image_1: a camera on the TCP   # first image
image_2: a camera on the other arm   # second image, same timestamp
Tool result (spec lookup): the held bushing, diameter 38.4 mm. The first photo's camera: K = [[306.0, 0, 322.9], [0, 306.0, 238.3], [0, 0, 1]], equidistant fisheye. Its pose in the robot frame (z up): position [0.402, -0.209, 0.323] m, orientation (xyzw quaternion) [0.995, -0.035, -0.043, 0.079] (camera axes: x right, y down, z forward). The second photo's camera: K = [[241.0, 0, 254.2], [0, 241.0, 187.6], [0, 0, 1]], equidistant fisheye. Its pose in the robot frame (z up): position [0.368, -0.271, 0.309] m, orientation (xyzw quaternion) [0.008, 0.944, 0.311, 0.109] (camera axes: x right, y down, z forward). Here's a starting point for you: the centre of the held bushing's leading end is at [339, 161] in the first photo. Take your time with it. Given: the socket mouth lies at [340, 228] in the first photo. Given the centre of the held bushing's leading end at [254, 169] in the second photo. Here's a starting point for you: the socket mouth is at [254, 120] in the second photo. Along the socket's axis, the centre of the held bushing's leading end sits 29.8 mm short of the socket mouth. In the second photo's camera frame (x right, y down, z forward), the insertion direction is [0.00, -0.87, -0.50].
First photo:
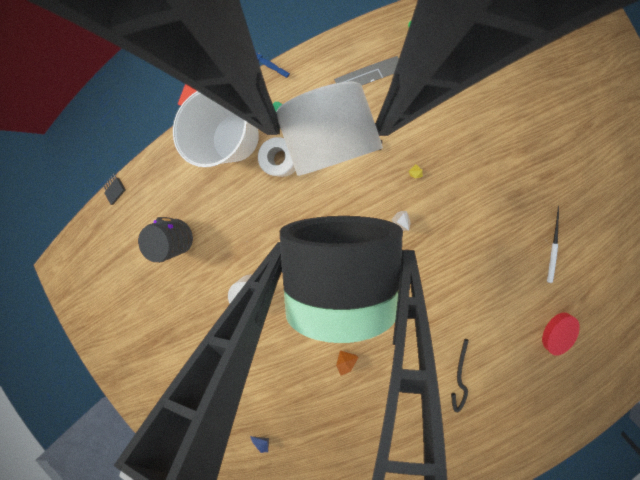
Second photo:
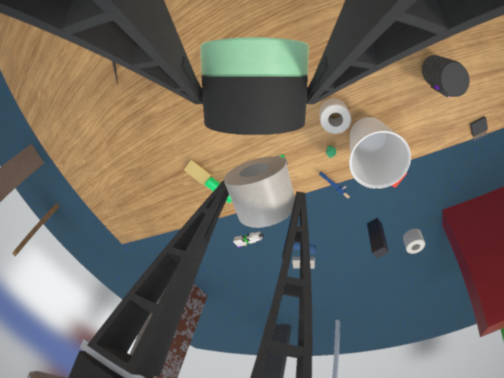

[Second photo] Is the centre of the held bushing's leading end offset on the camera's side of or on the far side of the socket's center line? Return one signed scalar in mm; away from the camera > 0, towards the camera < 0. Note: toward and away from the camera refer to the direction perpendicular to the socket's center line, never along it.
-0.4
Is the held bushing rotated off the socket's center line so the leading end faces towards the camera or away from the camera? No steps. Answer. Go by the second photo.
away
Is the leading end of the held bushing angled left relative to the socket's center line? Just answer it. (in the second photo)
yes
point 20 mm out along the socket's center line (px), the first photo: [340, 183]
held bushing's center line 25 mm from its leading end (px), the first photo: [321, 106]
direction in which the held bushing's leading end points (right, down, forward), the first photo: [0.32, 0.91, 0.25]
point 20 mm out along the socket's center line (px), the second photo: [254, 153]
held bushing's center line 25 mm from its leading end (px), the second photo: [265, 204]
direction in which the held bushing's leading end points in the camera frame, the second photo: [-0.29, -0.86, -0.41]
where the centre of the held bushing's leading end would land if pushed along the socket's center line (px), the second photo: [254, 120]
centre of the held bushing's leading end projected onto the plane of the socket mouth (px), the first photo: [341, 228]
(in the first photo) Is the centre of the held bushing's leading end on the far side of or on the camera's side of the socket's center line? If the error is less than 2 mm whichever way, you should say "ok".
ok
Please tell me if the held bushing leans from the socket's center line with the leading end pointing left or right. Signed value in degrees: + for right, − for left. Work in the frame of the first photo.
17
